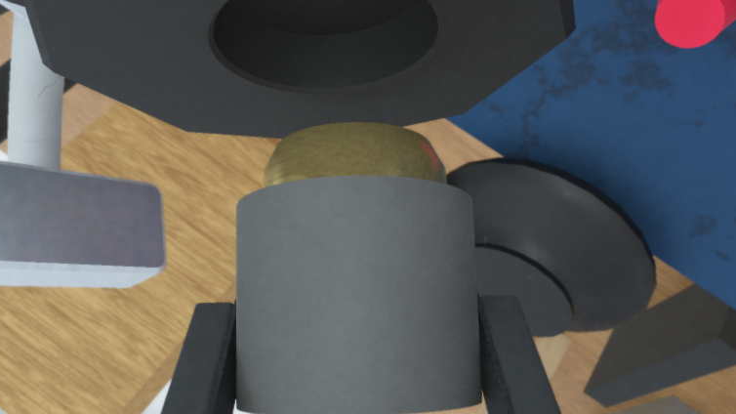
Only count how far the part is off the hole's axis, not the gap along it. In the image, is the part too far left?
No
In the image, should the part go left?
Yes
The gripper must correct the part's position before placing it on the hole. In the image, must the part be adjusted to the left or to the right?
To the left
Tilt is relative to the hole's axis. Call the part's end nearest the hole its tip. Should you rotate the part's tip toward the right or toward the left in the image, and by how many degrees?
Toward the left, 2°
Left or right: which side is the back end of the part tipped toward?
Left
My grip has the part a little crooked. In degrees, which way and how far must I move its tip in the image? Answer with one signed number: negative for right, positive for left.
2°
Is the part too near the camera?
No
